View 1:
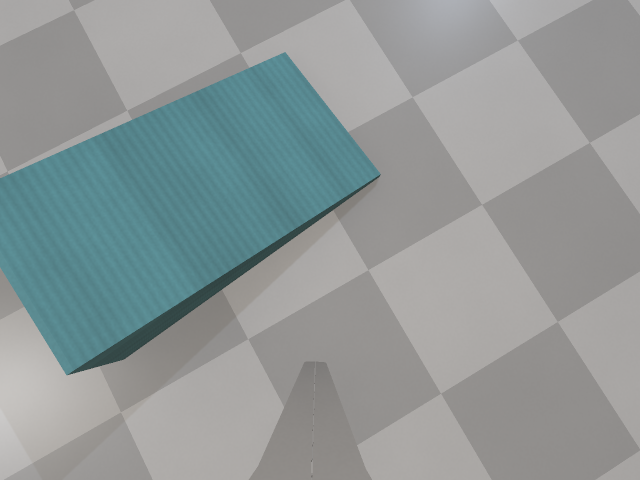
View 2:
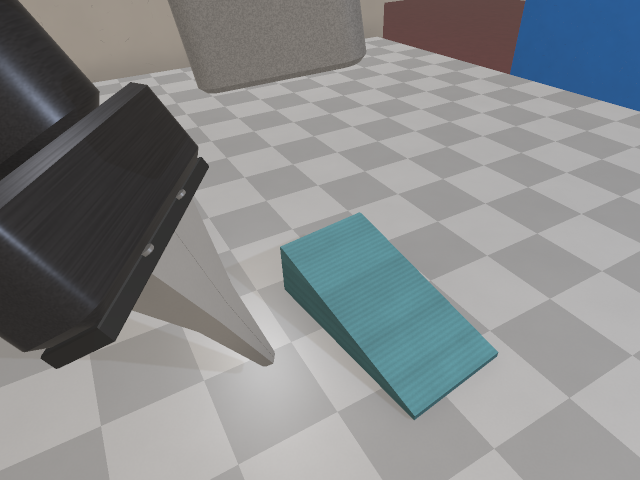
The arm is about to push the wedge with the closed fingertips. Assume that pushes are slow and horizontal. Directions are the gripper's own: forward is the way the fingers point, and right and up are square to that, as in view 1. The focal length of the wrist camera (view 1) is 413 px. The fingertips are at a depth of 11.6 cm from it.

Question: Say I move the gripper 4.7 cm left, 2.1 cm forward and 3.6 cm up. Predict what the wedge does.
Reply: It slides along with almost no turn.

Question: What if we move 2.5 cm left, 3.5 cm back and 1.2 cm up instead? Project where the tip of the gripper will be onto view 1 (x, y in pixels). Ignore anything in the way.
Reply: [182, 430]
